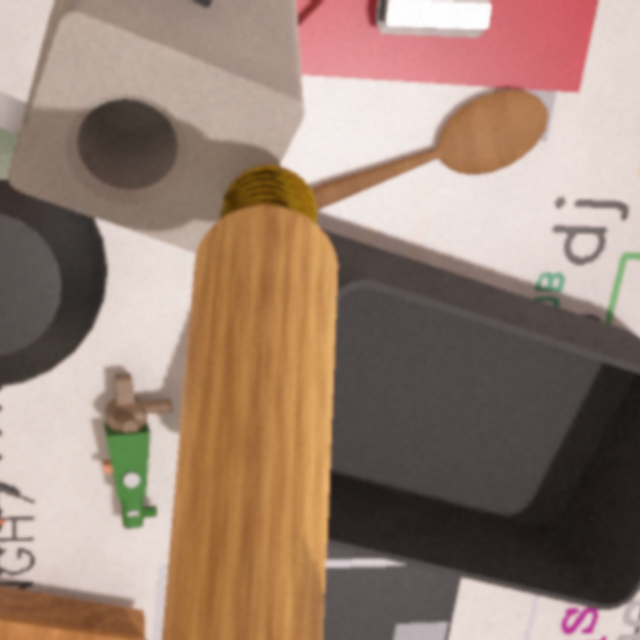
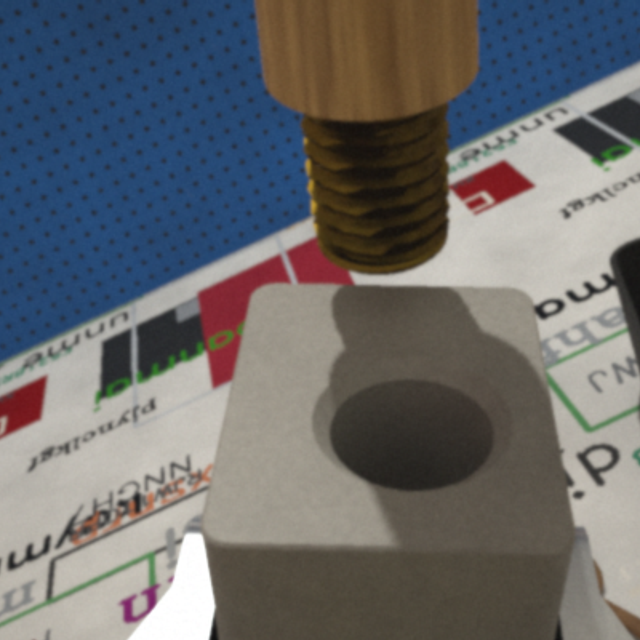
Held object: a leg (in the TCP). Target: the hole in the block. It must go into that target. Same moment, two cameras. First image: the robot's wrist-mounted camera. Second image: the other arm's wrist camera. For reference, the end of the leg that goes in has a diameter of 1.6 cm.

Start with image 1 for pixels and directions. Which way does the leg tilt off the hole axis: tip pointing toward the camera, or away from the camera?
Away

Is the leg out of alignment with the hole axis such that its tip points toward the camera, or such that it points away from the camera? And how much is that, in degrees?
Away, 5.1 deg

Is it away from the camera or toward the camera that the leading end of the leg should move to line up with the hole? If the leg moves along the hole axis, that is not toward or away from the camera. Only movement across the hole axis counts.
Toward

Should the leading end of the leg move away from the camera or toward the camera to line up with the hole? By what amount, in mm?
Toward, 5.0 mm

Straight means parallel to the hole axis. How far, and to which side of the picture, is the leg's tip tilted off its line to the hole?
3.3° to the right

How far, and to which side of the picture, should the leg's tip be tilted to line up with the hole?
3.3° to the left
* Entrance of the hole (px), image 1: (126, 151)
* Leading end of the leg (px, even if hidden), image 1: (269, 206)
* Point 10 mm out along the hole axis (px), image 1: (122, 183)
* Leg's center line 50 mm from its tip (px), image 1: (258, 382)
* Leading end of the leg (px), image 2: (382, 237)
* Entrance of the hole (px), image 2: (412, 418)
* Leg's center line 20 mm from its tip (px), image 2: (371, 77)
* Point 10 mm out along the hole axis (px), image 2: (415, 340)
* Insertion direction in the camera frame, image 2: [-0.01, 0.77, 0.64]
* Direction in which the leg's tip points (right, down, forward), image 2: [0.06, 0.71, 0.70]
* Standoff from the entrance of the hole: 6.7 mm
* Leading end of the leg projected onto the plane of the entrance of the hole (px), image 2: (382, 285)
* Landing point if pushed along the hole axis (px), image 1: (268, 184)

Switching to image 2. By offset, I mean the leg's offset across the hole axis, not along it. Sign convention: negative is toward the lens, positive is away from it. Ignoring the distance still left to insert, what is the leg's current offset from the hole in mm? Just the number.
24.4

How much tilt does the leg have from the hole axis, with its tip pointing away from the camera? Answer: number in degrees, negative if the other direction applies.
+4.9
